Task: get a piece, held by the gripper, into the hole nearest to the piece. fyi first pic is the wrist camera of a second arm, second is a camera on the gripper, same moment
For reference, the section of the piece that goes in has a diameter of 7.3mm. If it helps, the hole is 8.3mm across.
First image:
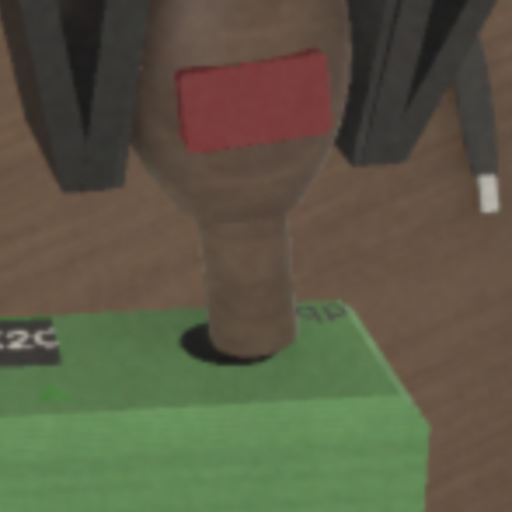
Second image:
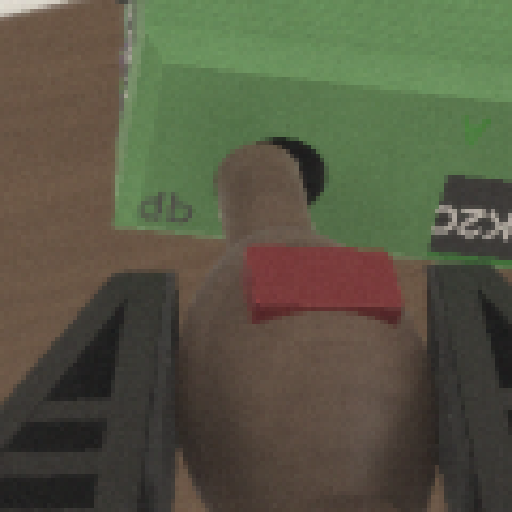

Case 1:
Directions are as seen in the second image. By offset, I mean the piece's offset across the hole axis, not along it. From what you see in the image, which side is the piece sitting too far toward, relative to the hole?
The left
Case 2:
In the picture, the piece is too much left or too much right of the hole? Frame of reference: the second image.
Too much left
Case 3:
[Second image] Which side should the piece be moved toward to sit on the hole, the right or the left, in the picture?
right
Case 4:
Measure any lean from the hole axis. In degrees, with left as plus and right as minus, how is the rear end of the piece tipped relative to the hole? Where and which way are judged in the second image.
-6°
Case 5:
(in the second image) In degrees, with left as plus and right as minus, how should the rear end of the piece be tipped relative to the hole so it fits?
+6°
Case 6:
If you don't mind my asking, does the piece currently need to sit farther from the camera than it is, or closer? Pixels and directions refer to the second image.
farther
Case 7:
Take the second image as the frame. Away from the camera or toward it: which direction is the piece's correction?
Away from the camera.
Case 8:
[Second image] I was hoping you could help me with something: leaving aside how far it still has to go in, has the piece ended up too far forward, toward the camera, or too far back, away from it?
forward
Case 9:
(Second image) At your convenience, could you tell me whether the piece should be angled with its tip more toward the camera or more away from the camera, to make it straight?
Away
